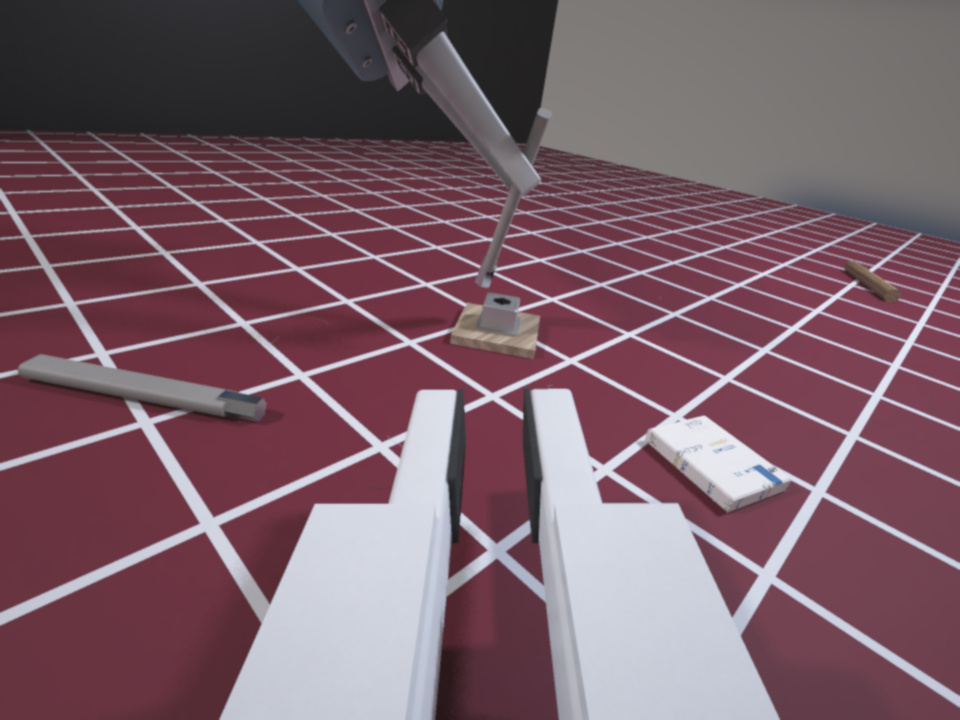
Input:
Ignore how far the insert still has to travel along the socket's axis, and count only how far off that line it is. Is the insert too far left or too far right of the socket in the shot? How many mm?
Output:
Left, 11 mm

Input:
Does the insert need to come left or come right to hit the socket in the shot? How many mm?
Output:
Right, 11 mm

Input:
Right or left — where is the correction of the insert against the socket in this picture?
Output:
Right

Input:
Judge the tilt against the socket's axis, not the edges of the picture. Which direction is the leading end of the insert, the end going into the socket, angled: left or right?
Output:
left

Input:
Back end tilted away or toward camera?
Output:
toward

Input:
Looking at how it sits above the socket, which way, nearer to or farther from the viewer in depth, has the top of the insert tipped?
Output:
Toward the viewer

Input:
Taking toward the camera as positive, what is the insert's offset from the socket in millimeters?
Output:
-8 mm
